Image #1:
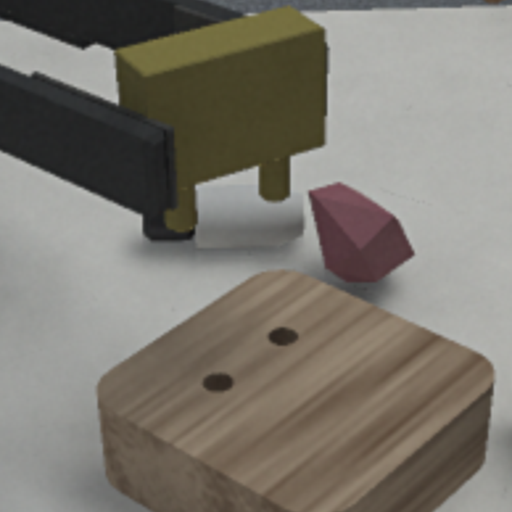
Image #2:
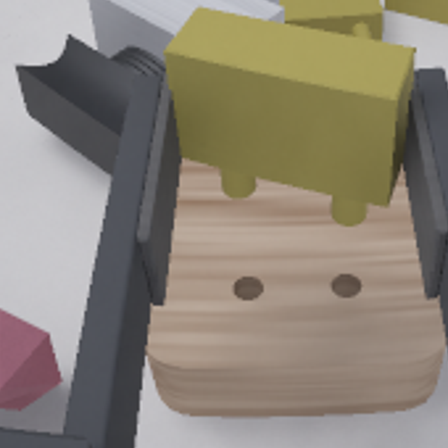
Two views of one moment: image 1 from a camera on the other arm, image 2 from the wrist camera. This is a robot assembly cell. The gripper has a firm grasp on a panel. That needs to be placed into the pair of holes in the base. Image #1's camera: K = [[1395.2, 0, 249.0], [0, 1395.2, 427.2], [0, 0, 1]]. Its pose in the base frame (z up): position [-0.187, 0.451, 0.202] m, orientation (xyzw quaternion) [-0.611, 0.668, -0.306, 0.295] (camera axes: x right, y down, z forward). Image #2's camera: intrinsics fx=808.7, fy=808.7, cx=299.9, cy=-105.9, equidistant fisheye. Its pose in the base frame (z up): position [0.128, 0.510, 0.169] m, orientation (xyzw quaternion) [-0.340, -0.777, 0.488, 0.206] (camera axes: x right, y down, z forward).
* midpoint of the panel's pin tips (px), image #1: (229, 210)
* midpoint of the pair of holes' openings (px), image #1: (251, 359)
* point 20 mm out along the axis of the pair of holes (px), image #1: (249, 280)
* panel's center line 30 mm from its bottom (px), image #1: (222, 69)
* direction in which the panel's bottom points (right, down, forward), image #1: [0.04, 0.78, 0.63]
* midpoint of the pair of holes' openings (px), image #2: (297, 287)
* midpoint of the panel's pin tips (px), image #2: (293, 201)
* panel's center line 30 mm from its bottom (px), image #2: (290, 79)
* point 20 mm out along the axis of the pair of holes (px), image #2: (295, 229)
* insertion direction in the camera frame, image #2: [0.01, 0.90, 0.44]
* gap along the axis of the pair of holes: 34 mm
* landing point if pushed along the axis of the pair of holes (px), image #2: (295, 307)
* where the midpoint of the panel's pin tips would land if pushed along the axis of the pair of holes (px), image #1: (233, 348)
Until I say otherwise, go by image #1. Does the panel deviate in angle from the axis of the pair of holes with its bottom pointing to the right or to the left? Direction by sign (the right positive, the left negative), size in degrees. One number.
+1
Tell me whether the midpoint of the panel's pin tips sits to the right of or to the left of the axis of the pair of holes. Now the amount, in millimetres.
left, 4 mm
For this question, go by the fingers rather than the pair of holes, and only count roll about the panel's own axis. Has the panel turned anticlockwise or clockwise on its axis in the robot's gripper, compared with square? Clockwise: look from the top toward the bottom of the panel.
clockwise
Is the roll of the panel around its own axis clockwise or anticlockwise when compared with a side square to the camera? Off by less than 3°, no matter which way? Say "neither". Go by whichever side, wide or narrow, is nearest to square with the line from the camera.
anticlockwise
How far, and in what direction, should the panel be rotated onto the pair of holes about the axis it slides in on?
20 degrees counterclockwise
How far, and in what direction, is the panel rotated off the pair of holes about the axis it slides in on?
20 degrees clockwise
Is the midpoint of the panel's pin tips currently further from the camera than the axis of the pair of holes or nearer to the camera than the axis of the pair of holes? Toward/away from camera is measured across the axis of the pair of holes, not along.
further
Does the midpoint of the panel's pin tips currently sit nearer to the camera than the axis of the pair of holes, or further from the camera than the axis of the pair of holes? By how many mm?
further, 4 mm
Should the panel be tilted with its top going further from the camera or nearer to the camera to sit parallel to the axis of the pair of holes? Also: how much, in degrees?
nearer, 1°
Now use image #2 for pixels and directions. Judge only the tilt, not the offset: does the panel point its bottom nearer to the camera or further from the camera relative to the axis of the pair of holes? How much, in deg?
further, 1°
